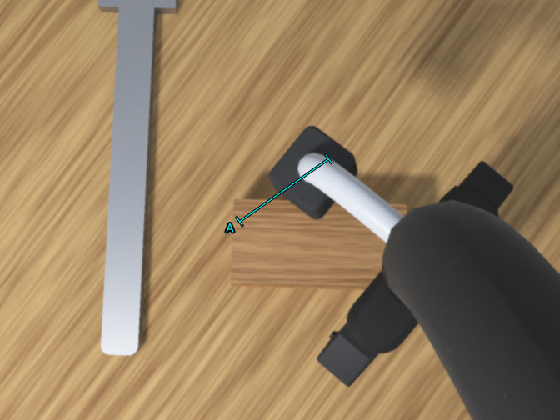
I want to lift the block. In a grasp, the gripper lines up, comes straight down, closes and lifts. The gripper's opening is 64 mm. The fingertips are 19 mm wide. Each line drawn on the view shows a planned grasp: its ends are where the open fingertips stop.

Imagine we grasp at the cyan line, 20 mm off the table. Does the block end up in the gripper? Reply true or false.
false
